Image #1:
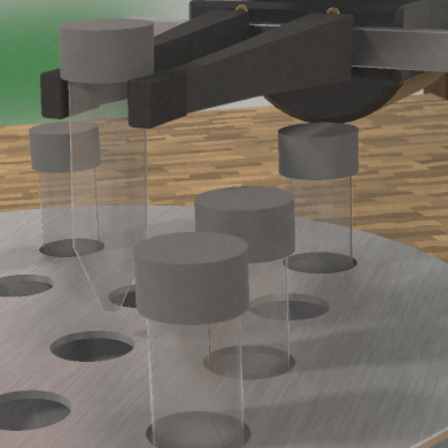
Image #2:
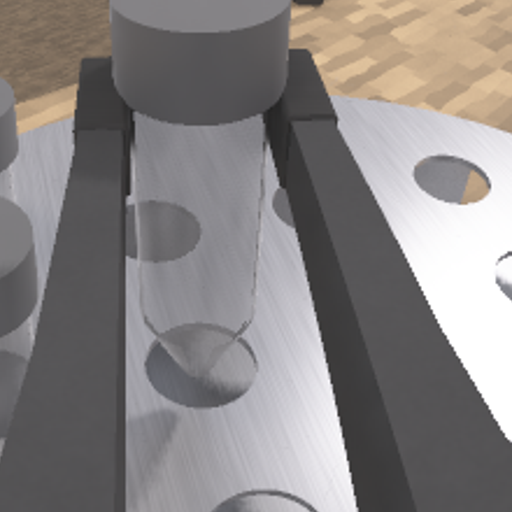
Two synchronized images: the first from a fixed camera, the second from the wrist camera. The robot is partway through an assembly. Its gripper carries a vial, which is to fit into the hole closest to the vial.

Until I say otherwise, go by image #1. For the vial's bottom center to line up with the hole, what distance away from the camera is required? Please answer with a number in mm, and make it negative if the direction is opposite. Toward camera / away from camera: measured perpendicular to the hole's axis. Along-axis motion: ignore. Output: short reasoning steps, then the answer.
Image #1: bottom at (111, 308), hole at (92, 345)
Image #2: bottom at (196, 367), hole at (201, 363)
Let g be the gap along the axis, d the offset away from image #1's camera, and s the offset to the right in image #1
s ≈ 6.2 mm
In image #1 it looks 10.5 mm out along the axis: 0.93 g + 0.36 d = 10.5
In image #2 it looks -0.8 mm out along the axis: 0.62 g - 0.57 d - 0.53 s = -0.8
Solving: g = 9.1 mm, d = 5.6 mm
Final answer: -5.6
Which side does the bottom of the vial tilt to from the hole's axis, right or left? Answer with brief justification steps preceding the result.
Bottom at (111, 308)
50 mm back along its center line: (108, 140)
If it were straight, that would be at (101, 139)
The difference has a component of 7.0 px right
At about 3.6 px/mm, that's 7.0 / 3.6 = 1.9 mm
Its back end leans asin(1.9 / 50) = 2° that way, so its bottom points left
Final answer: Left
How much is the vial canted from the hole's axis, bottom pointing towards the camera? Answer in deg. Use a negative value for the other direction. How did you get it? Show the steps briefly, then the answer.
If it were straight, the vial would be seen about 71° from end-on
It's seen about 69° from end-on
Its back end leans 71 - 69 = 2° towards the camera, so its bottom points away from the camera
Final answer: -2
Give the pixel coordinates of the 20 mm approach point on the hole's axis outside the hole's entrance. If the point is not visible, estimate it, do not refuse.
(87, 279)
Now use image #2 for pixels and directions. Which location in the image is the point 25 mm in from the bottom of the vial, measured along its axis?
(198, 283)
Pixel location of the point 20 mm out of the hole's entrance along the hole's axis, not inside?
(207, 303)
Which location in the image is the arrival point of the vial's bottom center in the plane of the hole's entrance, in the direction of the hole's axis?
(193, 392)
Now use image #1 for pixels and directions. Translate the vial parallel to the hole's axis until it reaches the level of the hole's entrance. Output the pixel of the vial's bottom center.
(113, 337)
